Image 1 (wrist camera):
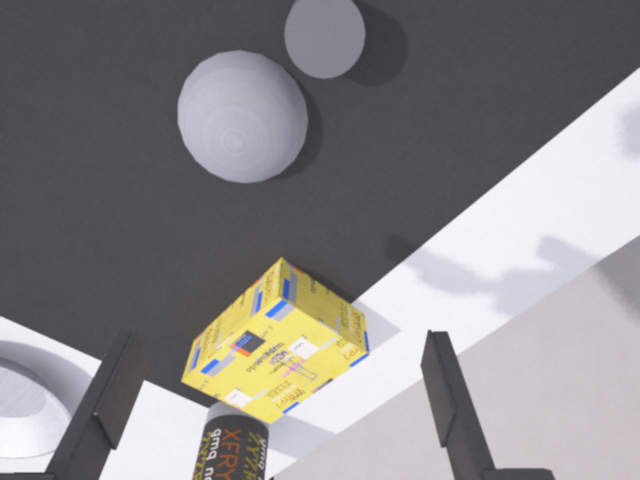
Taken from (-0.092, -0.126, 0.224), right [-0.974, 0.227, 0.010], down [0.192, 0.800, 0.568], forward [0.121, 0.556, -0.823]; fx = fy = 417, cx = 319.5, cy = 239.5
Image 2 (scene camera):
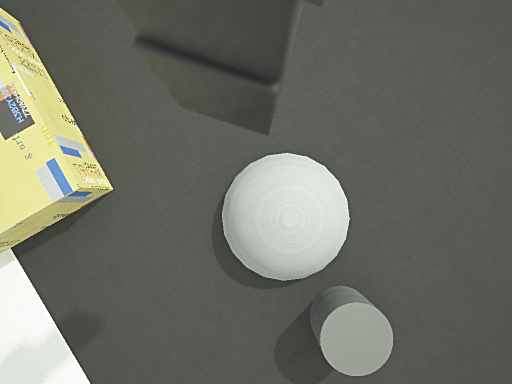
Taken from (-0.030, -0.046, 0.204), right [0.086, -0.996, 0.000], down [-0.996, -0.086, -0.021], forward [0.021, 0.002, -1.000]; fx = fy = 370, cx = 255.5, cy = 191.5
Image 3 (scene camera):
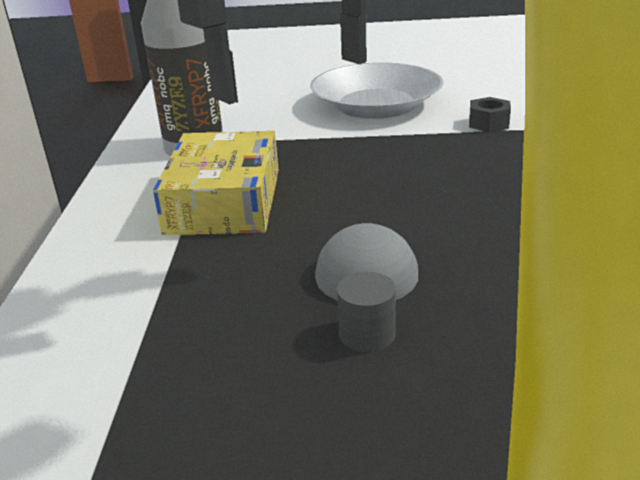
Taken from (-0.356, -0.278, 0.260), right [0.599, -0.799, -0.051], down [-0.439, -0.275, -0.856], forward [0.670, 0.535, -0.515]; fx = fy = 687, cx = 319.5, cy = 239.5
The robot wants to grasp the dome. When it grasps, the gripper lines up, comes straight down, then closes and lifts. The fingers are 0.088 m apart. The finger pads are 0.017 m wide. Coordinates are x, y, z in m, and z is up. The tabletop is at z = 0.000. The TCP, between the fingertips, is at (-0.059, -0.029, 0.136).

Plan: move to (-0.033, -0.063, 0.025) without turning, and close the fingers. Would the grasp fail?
Yes.

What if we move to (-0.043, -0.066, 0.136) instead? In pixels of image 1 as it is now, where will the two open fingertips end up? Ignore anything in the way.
(23, 266) and (351, 265)

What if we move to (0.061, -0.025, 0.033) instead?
(10, 243) and (169, 243)

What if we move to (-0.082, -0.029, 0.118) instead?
(224, 298) and (481, 297)

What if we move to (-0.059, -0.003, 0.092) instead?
(205, 310) and (407, 309)

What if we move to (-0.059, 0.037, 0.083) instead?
(239, 352) and (412, 351)

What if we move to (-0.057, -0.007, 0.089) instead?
(198, 298) and (400, 297)

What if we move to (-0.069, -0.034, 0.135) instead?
(167, 332) and (454, 331)

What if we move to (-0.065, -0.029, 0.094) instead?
(194, 263) and (416, 262)
